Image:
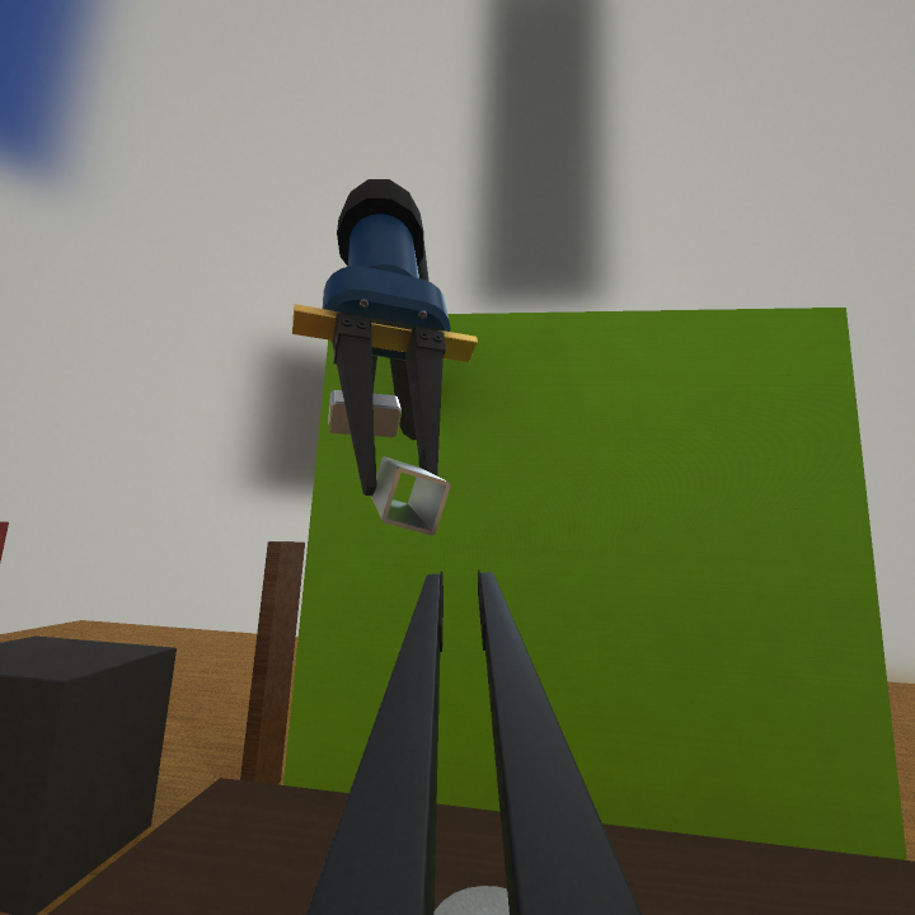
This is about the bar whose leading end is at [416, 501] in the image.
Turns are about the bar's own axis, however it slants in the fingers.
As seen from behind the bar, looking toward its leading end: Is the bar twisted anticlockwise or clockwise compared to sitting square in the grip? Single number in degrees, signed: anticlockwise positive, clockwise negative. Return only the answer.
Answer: +12

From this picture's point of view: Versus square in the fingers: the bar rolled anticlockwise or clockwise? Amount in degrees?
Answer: 12 deg clockwise

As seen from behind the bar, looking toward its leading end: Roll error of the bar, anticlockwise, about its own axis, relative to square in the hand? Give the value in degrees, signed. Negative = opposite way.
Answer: +12

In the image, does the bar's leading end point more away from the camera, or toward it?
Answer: Toward
